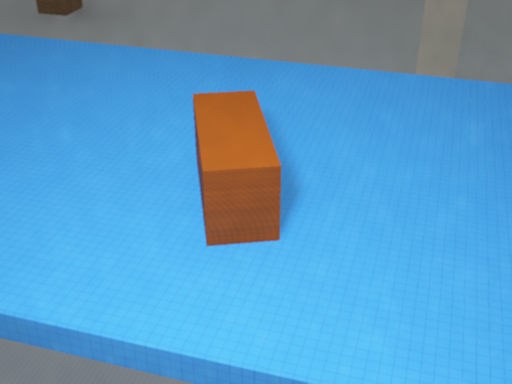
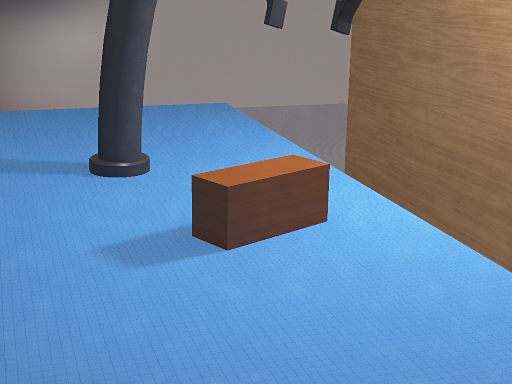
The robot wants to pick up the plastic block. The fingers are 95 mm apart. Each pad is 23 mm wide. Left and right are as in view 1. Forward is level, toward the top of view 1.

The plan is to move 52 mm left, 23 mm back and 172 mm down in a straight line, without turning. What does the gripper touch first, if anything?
The plastic block
